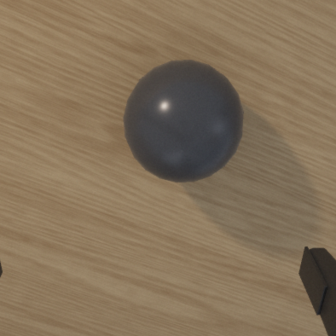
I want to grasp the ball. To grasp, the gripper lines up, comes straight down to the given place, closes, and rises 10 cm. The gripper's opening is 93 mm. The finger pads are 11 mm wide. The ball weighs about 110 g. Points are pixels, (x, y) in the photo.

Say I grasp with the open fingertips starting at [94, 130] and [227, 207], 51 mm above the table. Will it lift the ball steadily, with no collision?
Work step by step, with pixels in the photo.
Way in: clear.
The fingers overlap it by 12 mm from their tips.
They meet a corner or a slope.
That's too steep for friction to hold.
Answer: No.
